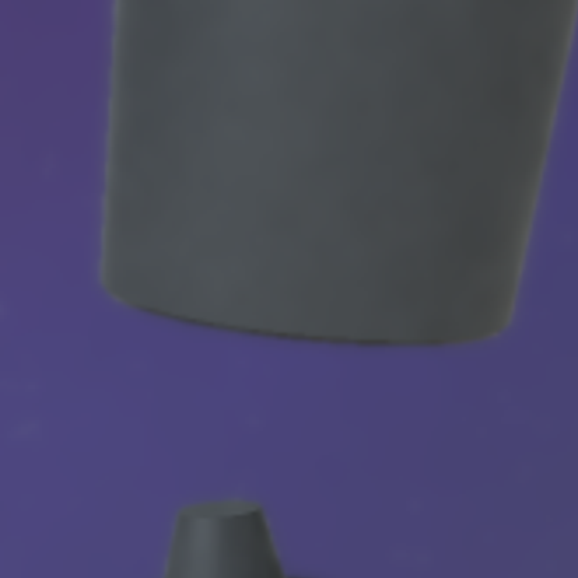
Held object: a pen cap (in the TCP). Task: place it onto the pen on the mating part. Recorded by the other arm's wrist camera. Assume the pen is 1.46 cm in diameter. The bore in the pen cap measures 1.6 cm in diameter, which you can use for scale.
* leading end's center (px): (302, 303)
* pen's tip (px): (219, 508)
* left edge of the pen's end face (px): (176, 511)
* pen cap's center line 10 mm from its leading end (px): (337, 46)
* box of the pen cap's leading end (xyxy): [101, 268, 507, 348]
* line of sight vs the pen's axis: 79°
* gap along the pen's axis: 10 mm
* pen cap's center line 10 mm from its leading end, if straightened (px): (296, 48)
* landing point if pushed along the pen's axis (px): (308, 514)
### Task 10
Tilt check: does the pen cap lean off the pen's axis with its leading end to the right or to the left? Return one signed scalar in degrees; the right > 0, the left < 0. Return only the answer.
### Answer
-10
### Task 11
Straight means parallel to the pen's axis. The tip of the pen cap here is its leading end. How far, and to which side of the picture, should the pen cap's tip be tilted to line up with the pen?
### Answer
10° to the right
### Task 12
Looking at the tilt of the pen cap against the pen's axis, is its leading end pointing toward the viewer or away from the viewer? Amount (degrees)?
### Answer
6° away
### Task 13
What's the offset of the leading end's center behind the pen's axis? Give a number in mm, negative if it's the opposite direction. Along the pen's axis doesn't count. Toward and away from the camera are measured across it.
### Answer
-3
